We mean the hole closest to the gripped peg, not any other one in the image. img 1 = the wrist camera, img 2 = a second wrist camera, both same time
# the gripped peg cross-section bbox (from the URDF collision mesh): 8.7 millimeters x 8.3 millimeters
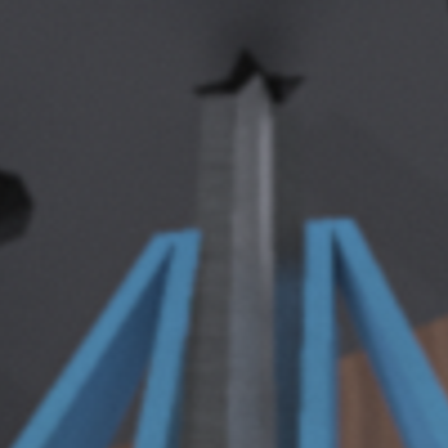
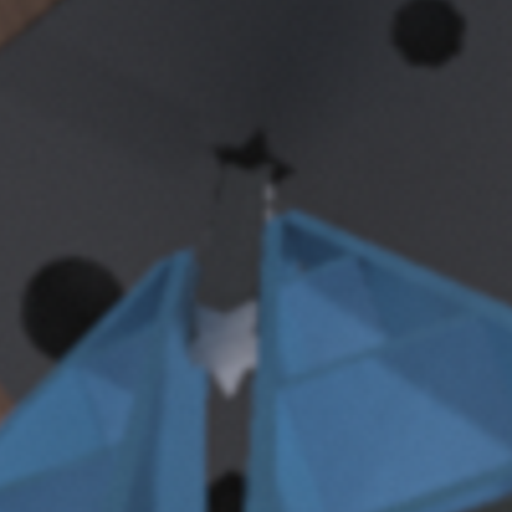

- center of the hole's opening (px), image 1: x=250, y=100
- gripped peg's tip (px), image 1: x=248, y=118
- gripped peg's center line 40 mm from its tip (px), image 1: x=245, y=436
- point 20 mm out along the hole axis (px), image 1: x=247, y=224
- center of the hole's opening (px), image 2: x=249, y=172
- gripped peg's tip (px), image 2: x=251, y=193
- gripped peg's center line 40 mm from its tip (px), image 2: x=232, y=310
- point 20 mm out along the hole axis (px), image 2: x=242, y=218
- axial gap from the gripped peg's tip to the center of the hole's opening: 5.6 mm
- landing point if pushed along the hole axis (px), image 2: x=253, y=181
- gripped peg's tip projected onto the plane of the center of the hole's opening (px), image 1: x=249, y=88
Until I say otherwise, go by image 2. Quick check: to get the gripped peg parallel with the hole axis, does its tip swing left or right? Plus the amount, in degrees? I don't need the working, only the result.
0°
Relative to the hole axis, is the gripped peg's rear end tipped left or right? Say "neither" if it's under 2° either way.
neither
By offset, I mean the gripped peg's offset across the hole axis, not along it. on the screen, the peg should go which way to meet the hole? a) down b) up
b
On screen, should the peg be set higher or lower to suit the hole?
higher
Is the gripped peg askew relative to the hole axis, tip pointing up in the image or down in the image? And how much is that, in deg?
up, 1°
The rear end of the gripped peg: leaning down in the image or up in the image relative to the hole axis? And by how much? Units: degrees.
down, 1°
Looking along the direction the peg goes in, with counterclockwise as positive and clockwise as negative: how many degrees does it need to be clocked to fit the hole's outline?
18°
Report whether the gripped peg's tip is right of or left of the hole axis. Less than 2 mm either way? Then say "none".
none
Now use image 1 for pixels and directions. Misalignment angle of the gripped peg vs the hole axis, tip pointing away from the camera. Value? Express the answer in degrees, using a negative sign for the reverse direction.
0
